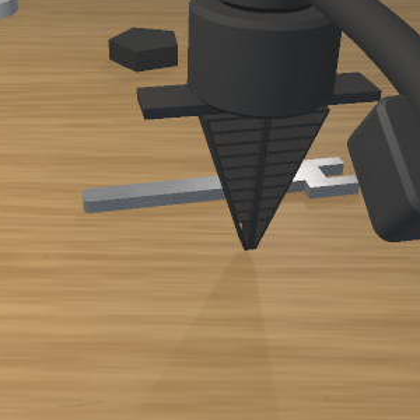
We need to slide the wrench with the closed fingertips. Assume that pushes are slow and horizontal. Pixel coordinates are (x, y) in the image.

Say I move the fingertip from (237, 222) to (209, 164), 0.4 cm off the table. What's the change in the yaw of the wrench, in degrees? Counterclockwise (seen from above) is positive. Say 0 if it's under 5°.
-26
